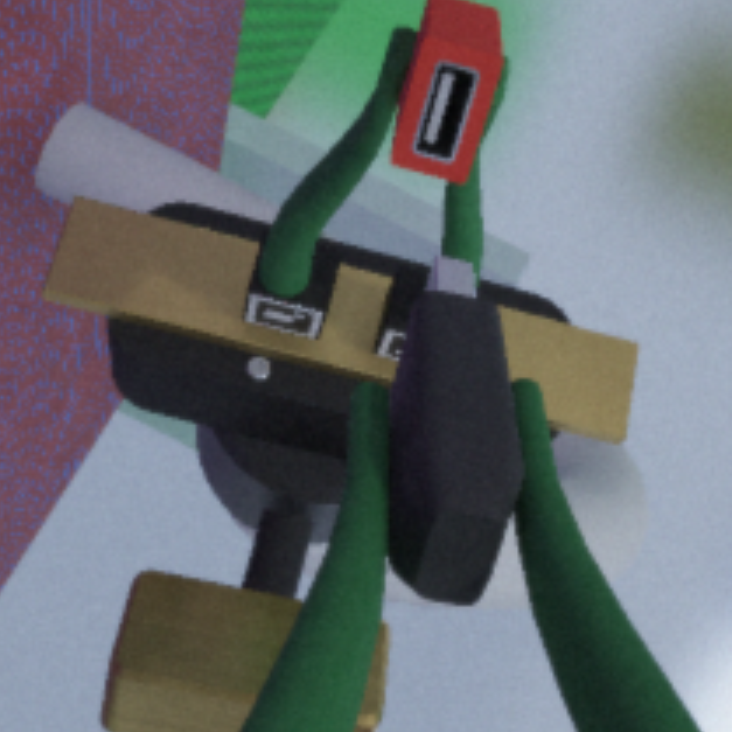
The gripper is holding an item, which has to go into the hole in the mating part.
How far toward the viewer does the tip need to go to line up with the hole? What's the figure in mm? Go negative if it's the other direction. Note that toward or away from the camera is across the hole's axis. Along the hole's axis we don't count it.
12.0
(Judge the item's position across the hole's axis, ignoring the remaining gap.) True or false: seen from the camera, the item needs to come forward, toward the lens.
True
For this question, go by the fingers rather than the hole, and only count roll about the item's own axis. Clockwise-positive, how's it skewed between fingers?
+14°
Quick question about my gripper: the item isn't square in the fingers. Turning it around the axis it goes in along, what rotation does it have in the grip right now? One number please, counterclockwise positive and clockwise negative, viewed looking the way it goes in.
-14°
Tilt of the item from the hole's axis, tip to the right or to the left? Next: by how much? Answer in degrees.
left, 3 degrees
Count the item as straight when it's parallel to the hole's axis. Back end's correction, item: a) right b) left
b
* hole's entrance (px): (445, 112)
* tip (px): (441, 304)
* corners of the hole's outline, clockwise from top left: (440, 63), (476, 73), (450, 159), (415, 149)
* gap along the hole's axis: 33.0 mm
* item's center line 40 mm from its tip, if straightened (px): (433, 508)
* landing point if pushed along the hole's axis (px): (445, 196)
